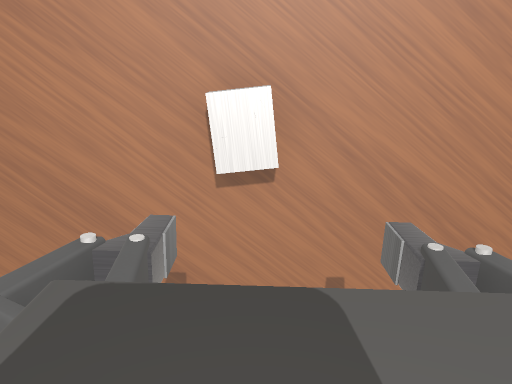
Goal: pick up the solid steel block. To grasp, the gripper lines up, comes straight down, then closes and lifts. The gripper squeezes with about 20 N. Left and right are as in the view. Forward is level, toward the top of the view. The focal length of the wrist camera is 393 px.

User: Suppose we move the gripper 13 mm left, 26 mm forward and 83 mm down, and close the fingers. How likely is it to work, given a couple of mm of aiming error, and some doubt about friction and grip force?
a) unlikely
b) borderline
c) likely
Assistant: c

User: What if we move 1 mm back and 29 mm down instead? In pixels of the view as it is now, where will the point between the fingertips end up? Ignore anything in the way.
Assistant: (275, 215)

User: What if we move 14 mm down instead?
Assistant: (278, 226)
